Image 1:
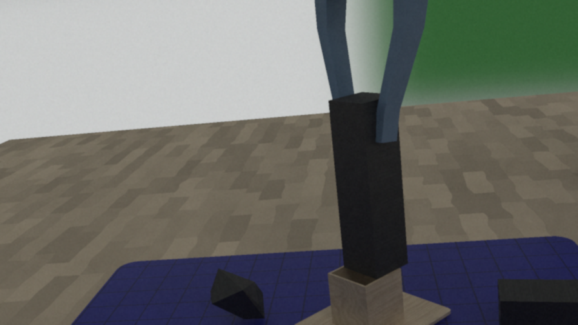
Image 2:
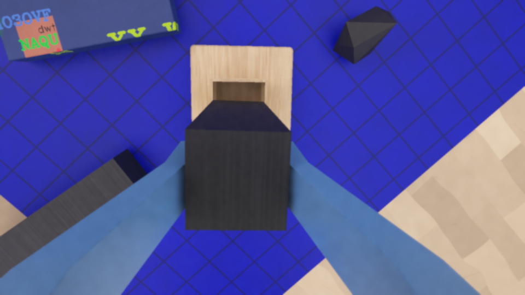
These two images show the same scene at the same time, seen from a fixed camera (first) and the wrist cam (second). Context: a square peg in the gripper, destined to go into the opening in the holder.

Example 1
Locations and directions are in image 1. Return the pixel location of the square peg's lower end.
[375, 265]
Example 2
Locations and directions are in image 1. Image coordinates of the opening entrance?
[364, 271]
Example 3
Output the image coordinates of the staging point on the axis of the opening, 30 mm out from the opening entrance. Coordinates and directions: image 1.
[360, 230]
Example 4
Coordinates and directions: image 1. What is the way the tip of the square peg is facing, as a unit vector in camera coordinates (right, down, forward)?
[0.11, 0.96, 0.25]
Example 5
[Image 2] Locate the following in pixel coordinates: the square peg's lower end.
[237, 125]
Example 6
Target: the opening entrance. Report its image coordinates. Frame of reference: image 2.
[238, 107]
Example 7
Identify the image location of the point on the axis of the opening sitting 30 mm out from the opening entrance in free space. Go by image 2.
[239, 113]
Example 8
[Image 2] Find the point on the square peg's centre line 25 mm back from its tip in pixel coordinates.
[237, 132]
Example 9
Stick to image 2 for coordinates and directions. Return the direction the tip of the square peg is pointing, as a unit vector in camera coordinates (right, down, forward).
[-0.07, -0.19, 0.98]
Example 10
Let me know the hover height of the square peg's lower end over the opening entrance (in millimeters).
0.2
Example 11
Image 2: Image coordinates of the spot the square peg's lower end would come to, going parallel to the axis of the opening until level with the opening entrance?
[237, 125]
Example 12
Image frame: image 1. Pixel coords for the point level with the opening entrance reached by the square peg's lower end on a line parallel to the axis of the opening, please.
[375, 265]
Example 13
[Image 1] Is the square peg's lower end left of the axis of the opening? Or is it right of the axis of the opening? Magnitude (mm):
8.4 mm right
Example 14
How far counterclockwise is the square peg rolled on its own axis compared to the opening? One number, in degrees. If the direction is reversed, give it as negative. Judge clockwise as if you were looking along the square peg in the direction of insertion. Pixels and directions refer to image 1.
-1
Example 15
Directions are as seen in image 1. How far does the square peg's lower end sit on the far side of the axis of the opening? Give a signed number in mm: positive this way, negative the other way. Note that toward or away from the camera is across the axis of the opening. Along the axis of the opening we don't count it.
7.5
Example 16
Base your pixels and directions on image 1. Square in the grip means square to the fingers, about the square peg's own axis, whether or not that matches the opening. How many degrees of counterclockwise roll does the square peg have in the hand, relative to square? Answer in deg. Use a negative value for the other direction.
-1
